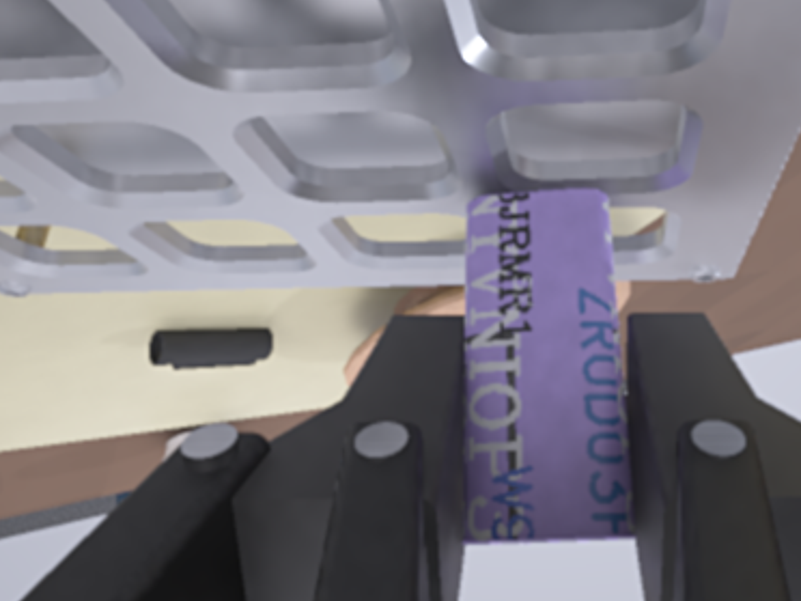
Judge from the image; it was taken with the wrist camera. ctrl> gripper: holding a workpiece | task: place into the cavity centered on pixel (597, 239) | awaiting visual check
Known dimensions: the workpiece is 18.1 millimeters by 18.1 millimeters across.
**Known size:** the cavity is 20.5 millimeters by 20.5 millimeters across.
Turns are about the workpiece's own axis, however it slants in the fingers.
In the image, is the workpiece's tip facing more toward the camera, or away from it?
away

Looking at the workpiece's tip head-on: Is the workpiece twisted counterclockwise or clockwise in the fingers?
clockwise
